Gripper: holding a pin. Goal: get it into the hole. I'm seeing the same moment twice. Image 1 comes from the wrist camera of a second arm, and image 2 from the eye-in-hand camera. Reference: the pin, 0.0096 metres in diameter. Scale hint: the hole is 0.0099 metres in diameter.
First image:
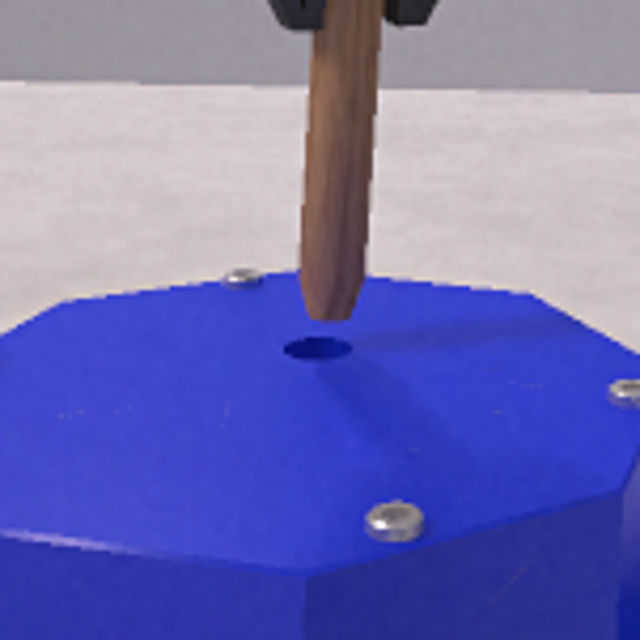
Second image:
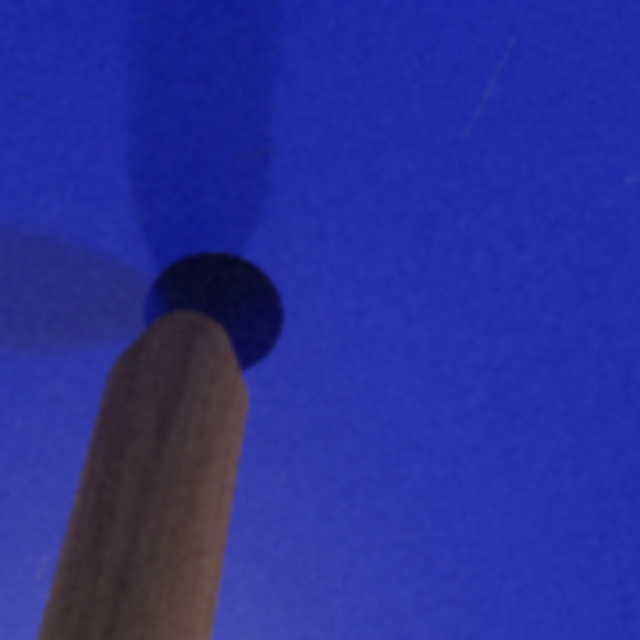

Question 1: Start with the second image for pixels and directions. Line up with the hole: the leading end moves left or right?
right
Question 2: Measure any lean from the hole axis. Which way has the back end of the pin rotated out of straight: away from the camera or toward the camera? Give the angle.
Away from the camera, 2°
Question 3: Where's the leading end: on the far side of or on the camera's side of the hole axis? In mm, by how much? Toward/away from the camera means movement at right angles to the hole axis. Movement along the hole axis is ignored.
far side, 0.2 mm
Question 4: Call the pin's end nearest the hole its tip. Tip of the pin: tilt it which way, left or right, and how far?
4° to the left
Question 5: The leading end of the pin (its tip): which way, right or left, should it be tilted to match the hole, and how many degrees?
Left, 4°
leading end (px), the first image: (329, 316)
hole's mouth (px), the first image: (318, 348)
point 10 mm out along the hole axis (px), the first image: (318, 283)
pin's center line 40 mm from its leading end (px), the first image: (346, 41)
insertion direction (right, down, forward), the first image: [-0.06, 0.97, 0.23]
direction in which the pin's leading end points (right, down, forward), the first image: [-0.10, 0.98, 0.16]
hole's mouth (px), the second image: (213, 314)
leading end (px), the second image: (186, 350)
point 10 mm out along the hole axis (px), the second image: (208, 390)
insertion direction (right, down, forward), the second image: [0.02, -0.28, 0.96]
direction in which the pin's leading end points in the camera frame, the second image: [0.09, -0.31, 0.95]
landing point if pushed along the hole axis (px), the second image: (190, 315)
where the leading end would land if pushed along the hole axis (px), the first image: (329, 346)
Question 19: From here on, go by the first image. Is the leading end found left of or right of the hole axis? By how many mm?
right, 1.6 mm
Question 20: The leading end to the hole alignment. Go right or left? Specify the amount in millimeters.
left, 1.6 mm
